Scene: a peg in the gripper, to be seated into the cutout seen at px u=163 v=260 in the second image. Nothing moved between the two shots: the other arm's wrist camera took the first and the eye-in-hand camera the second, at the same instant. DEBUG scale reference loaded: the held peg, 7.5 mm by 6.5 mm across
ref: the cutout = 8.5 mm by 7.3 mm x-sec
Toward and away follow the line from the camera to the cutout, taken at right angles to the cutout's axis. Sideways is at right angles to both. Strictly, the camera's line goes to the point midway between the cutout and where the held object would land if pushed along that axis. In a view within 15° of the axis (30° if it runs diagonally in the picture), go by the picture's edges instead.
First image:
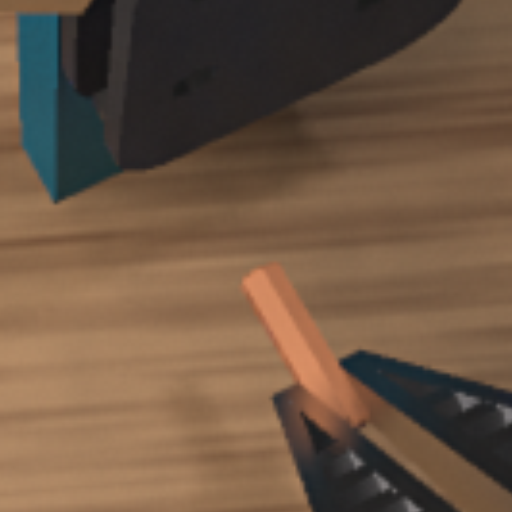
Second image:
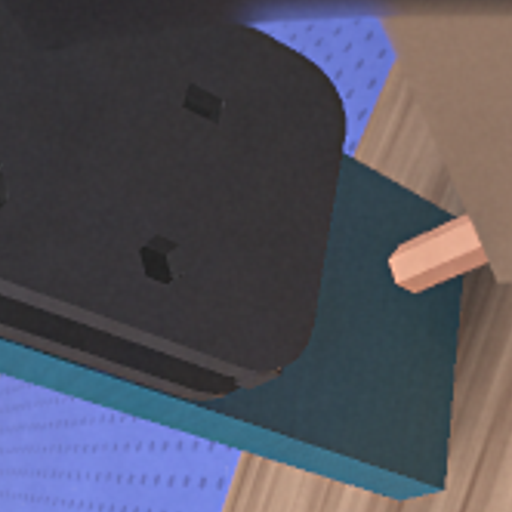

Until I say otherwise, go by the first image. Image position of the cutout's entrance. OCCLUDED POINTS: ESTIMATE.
(194,81)
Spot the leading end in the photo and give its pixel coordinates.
(257,272)
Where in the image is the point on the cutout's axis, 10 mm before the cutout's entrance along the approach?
(227,137)
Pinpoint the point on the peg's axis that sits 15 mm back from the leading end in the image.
(305,352)
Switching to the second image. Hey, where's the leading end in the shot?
(405,270)
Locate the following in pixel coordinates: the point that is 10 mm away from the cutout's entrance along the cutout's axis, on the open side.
(195,235)
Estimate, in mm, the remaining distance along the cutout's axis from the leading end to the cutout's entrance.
23.2 mm
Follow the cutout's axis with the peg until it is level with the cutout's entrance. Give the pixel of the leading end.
(312,315)
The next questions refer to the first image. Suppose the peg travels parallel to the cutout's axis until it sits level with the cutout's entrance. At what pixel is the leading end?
(187,153)
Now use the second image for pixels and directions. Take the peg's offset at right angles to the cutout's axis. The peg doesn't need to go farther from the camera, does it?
No, it doesn't.
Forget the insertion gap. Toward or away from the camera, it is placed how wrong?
Too far away from the camera
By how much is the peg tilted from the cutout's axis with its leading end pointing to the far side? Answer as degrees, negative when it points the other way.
-1
